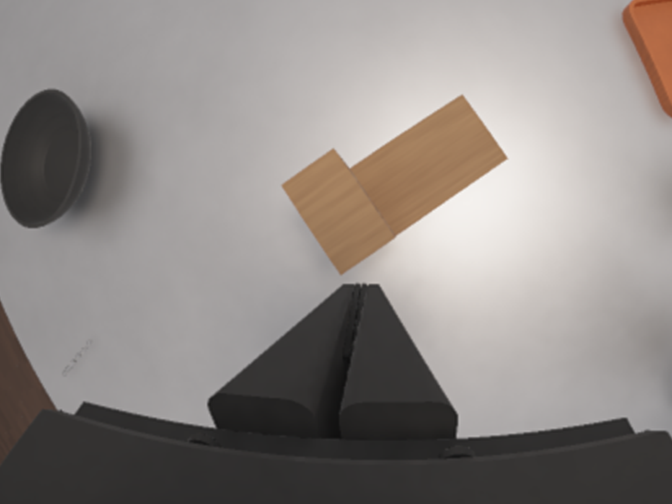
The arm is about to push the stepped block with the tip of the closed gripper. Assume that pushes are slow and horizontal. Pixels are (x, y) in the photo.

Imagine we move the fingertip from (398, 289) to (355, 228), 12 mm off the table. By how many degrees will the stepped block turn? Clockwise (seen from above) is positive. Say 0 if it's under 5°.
19

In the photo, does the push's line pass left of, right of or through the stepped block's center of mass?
Left of it

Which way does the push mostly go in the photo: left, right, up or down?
up
